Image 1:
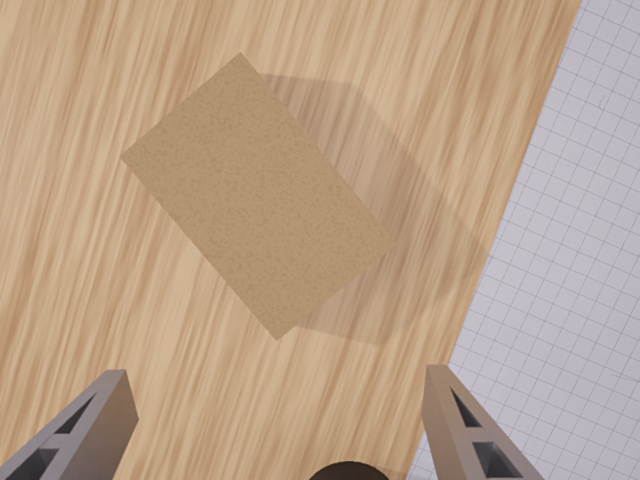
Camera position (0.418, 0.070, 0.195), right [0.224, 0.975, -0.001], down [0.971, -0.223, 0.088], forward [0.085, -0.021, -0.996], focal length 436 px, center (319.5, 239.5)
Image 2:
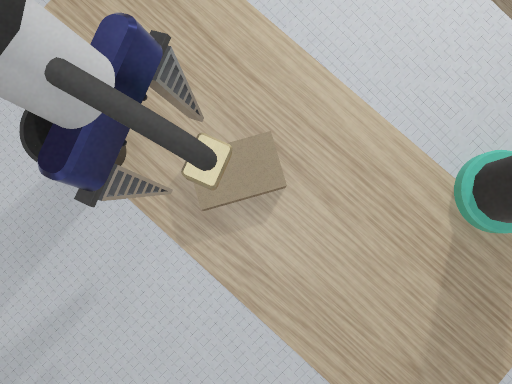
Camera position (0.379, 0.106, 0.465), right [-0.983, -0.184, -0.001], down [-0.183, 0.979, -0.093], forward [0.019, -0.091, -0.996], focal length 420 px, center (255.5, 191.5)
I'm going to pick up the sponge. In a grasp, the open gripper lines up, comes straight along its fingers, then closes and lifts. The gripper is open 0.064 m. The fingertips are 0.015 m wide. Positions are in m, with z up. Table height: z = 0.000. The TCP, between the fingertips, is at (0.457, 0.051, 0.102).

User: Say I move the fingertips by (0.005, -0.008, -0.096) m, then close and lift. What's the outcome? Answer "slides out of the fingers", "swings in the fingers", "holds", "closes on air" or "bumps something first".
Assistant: slides out of the fingers

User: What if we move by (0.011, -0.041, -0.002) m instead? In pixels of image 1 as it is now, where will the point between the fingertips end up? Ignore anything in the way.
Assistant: (114, 473)

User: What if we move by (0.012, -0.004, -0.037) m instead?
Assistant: (285, 378)
